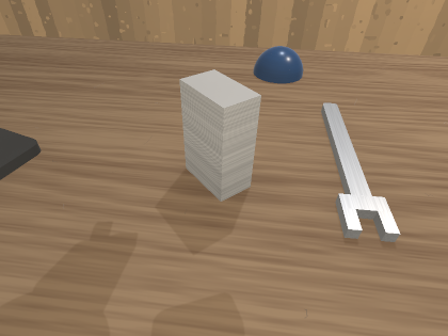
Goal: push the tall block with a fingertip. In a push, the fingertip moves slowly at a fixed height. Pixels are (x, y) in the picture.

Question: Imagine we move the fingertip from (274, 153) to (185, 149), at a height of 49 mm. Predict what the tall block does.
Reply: It slides, and turns clockwise by about 60° (seen from above).
